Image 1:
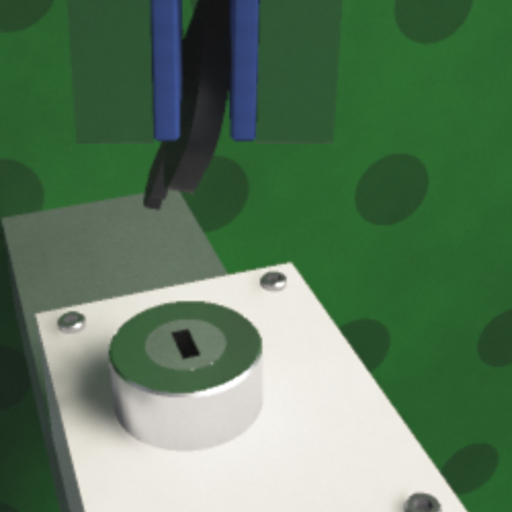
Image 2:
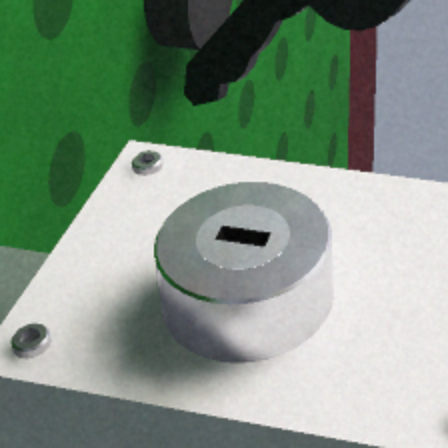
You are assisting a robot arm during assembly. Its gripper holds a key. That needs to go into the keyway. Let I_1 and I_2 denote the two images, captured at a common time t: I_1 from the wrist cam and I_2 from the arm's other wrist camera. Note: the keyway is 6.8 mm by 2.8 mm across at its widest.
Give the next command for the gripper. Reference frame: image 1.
Swing the key's rear end 12° left and 38° farther from the camera, pivoting on its tip. Twist it 18° counterclockwise, as seen from its rear end. Shift the key 3.7 mm right and 2.6 mm closer to the camera. Then push it straight in.
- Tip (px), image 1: x=150, y=200
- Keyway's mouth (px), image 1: x=185, y=343
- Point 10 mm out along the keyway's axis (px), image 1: x=182, y=287
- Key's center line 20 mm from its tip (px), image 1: x=178, y=135
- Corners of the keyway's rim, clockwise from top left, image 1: x=170, y=332, x=188, y=328, x=201, y=355, x=182, y=359
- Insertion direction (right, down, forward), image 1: [0.04, 0.89, 0.46]
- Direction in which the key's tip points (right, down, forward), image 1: [-0.22, 0.43, 0.88]
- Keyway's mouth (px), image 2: x=243, y=236
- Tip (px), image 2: x=193, y=97
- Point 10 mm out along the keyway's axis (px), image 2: x=237, y=174
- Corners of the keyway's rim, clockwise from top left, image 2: x=221, y=225, x=271, y=232, x=265, y=247, x=214, y=239
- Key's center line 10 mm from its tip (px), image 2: x=242, y=43
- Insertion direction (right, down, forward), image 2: [0.01, 0.88, 0.48]
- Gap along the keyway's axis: 23.2 mm
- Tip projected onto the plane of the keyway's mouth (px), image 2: x=210, y=248
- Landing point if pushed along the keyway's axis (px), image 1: x=160, y=335
